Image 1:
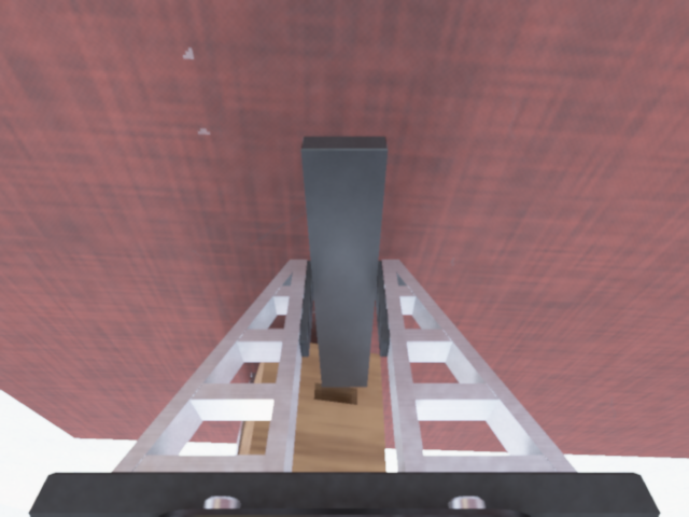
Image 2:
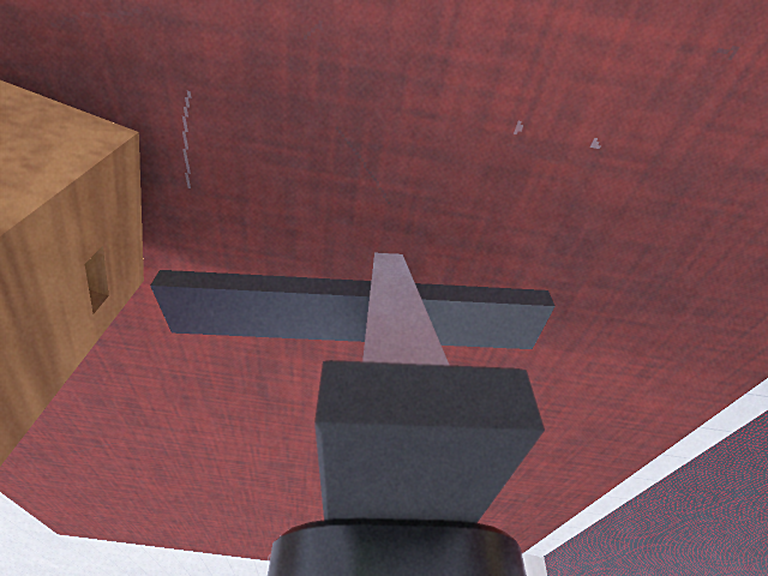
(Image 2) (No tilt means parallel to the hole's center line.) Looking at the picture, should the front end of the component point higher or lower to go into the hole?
higher
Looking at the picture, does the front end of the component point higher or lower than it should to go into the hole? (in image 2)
lower
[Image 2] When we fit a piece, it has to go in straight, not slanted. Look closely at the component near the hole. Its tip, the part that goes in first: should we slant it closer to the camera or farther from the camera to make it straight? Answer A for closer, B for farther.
A
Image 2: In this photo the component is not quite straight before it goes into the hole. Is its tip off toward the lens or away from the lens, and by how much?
Away from the lens, 11°
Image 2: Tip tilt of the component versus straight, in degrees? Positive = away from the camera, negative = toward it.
+11°
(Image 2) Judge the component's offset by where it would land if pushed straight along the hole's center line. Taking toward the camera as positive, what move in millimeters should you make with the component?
-2.1 mm
